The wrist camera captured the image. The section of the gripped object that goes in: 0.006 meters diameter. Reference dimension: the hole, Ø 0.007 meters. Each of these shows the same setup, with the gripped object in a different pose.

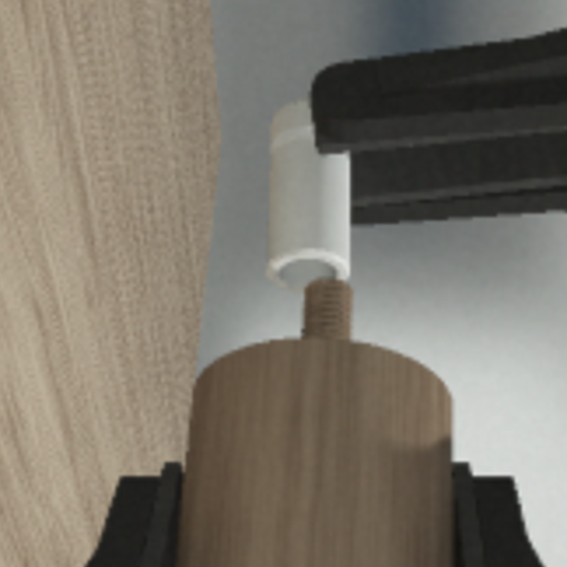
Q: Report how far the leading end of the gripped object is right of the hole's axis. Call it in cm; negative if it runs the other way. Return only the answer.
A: 0.25
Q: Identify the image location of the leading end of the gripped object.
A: [328, 290]
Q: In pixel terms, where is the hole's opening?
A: [308, 274]
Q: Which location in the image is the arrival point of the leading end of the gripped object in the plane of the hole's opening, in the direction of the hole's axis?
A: [328, 287]
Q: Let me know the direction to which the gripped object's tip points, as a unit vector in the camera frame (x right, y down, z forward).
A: [0.05, -0.79, 0.61]

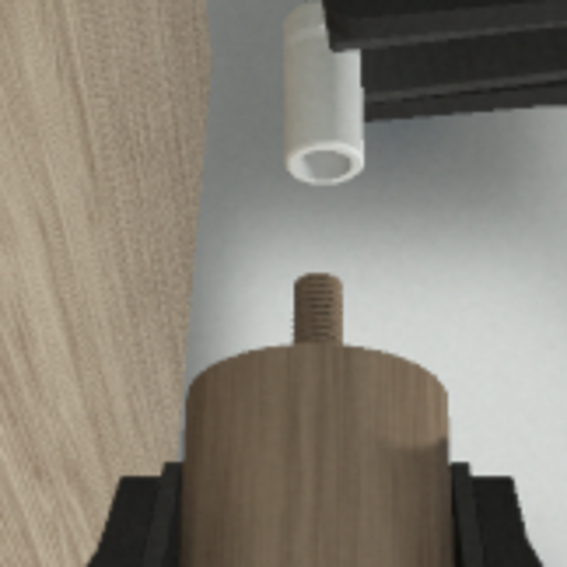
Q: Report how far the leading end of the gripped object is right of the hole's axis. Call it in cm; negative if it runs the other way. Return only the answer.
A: -0.09
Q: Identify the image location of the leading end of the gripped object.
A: [318, 283]
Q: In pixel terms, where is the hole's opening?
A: [324, 165]
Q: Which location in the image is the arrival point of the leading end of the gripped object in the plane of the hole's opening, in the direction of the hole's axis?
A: [317, 170]
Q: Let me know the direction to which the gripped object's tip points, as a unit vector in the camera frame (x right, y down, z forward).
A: [0.01, -0.83, 0.56]

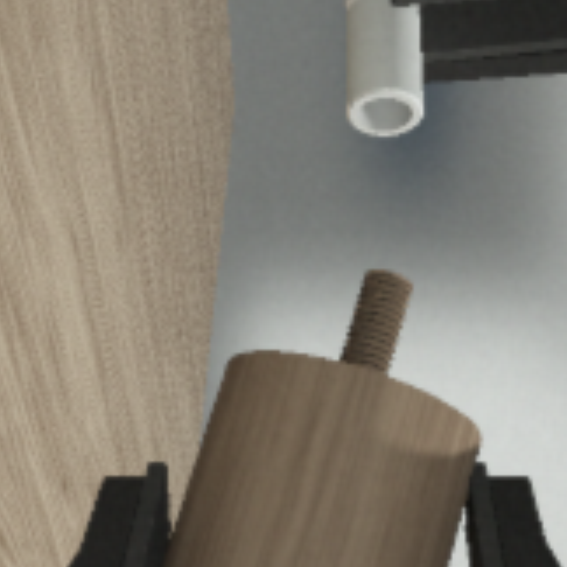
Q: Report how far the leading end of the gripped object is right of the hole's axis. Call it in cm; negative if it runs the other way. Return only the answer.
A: 0.00
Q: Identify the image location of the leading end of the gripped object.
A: [389, 279]
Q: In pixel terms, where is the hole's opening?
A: [384, 114]
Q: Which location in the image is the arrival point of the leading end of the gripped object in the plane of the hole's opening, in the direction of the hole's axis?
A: [385, 108]
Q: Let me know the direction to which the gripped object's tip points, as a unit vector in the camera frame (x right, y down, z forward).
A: [0.29, -0.87, 0.40]

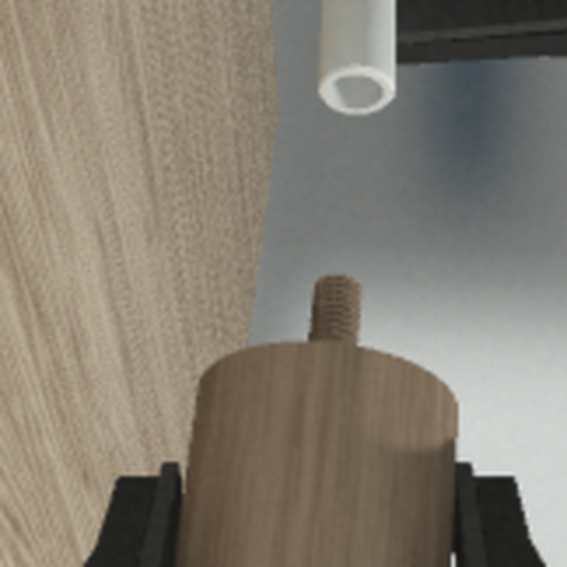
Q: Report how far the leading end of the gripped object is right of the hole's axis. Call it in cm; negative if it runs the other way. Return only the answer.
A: -0.13
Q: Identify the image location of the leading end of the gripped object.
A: [338, 286]
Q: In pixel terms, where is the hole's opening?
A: [356, 92]
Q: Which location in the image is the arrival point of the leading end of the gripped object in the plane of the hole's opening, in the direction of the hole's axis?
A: [345, 111]
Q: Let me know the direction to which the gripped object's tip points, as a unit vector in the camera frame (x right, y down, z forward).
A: [0.09, -0.81, 0.57]

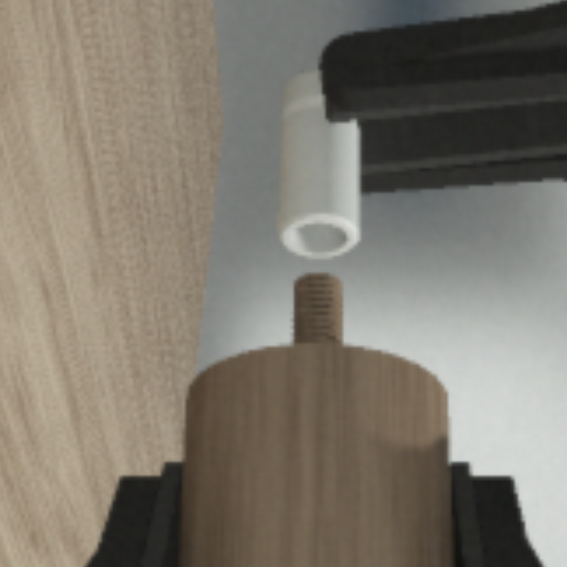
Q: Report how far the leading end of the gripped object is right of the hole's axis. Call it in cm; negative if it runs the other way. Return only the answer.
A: 0.00
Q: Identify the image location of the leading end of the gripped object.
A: [318, 283]
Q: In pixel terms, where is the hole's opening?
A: [318, 238]
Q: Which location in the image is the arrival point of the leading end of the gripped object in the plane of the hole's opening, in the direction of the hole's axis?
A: [318, 238]
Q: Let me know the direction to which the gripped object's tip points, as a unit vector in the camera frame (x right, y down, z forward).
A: [0.01, -0.83, 0.56]

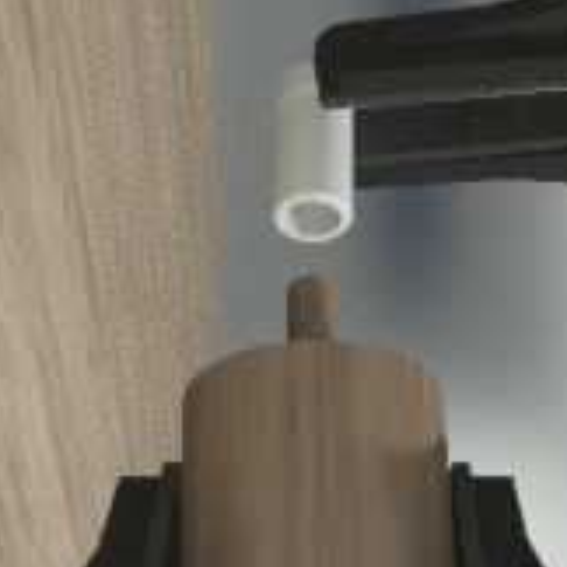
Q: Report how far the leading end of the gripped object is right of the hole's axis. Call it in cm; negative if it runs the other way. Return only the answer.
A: 0.00
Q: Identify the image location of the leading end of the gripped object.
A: [310, 287]
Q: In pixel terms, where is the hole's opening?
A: [312, 219]
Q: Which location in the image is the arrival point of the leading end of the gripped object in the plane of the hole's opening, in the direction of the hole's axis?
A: [311, 227]
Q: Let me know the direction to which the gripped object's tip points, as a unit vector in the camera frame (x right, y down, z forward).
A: [-0.02, -0.80, 0.59]

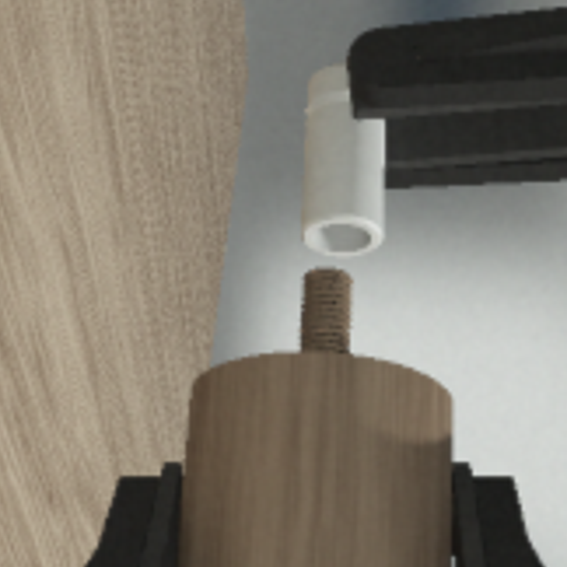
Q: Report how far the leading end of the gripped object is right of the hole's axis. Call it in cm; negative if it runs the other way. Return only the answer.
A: -0.14
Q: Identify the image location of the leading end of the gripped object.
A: [327, 277]
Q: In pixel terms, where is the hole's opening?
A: [341, 238]
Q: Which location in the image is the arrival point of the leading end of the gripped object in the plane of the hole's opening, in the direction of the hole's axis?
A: [329, 241]
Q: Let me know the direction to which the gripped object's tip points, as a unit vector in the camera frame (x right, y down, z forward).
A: [0.05, -0.87, 0.50]

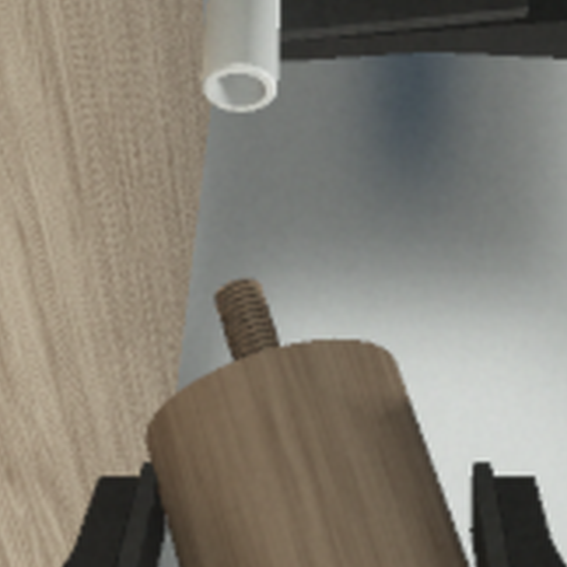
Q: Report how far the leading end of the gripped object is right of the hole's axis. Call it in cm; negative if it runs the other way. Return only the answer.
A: 0.11
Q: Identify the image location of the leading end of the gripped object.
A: [237, 291]
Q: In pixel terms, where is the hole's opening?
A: [239, 90]
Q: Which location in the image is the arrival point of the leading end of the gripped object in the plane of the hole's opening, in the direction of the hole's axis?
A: [246, 97]
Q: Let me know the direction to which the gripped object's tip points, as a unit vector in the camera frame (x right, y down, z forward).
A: [-0.29, -0.80, 0.53]
